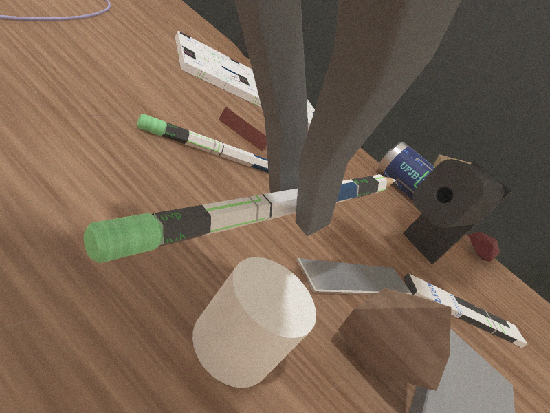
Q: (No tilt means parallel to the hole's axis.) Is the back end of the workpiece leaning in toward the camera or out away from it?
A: toward
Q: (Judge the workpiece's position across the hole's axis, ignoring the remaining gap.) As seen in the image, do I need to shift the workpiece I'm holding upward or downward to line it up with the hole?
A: downward
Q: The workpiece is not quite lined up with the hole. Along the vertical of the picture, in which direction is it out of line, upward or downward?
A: Upward
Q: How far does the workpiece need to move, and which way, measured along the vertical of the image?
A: 4.9 mm toward the bottom
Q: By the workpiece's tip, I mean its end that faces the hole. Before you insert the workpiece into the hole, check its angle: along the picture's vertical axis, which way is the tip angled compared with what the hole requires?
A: Up
